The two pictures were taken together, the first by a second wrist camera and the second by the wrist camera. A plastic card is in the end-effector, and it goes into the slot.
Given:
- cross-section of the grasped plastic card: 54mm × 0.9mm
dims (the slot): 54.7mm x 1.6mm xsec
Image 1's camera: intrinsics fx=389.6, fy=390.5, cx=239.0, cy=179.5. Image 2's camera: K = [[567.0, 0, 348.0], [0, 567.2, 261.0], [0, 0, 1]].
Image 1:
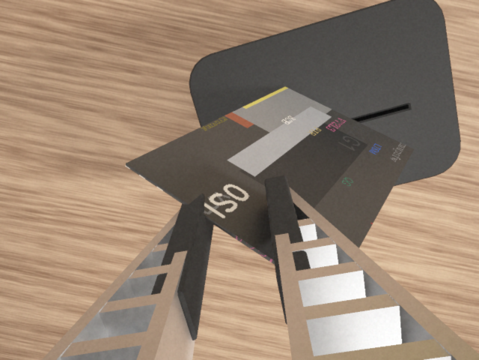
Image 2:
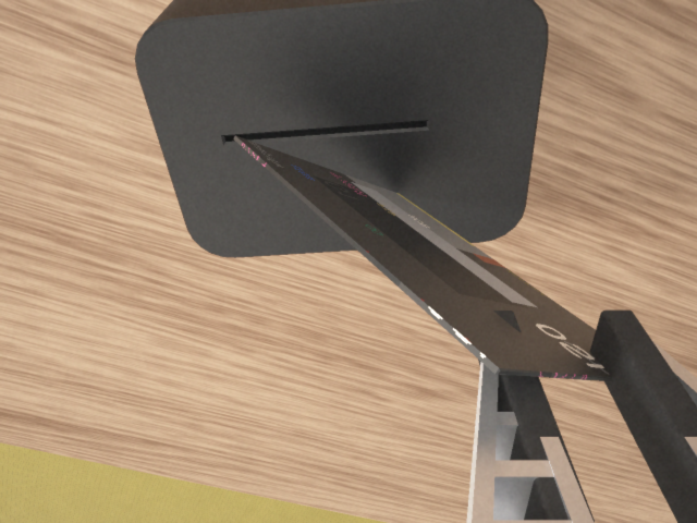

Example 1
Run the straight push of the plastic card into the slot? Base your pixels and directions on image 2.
Not yet. Tilt the plastic card's tail end 30° left and 8° farther from the camera, pivoting on its tip. Turn it 36° counterclockwise, as seen from its tail end. Move the plastic card 1.0 mm left and 4.4 mm closer to the camera. Then slide it straight in.
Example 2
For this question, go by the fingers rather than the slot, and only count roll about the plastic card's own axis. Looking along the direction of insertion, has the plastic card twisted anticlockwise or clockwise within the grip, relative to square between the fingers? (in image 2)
clockwise
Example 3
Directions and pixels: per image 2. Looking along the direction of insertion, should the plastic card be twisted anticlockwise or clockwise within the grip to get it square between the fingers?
anticlockwise
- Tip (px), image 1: [345, 117]
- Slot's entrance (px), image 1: [341, 124]
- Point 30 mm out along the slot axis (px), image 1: [360, 136]
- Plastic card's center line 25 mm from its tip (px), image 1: [321, 137]
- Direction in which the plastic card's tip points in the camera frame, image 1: [0.52, -0.39, 0.76]
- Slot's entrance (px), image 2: [324, 132]
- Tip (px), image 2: [325, 169]
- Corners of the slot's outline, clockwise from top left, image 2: [226, 137], [424, 122], [424, 128], [227, 142]
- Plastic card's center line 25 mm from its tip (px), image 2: [378, 209]
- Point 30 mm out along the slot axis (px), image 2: [320, 192]
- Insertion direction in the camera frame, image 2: [0.00, -0.63, 0.78]
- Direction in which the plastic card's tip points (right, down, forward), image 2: [-0.51, -0.48, 0.71]
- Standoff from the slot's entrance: 11.6 mm
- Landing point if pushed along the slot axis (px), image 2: [327, 147]
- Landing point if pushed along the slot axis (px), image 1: [339, 113]
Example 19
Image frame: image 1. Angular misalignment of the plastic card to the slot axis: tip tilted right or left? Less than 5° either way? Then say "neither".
Right
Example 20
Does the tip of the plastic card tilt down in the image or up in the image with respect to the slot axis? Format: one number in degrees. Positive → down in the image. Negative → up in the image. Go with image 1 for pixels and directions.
-10
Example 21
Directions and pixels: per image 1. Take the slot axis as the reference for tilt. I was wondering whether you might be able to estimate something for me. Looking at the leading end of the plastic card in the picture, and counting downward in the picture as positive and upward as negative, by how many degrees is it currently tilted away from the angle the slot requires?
-10°
